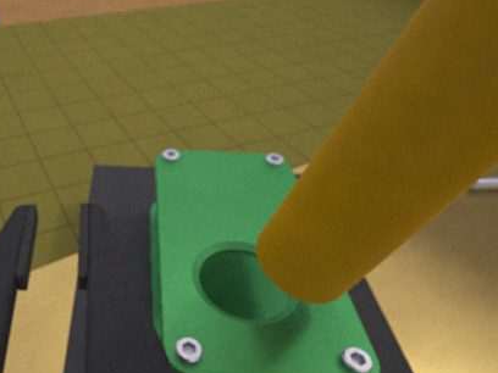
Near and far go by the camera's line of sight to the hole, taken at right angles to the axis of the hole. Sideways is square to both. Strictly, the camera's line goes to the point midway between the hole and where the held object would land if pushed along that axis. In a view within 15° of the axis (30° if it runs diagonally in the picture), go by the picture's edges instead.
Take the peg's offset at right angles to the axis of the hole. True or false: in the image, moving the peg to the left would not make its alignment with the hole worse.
True

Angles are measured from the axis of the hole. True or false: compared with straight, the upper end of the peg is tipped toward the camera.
True

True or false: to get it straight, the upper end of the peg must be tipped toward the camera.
False

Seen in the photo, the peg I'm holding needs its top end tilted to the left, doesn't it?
Yes

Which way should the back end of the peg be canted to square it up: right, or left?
It should be canted left.

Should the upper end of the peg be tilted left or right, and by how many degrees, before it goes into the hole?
Left, 12 degrees
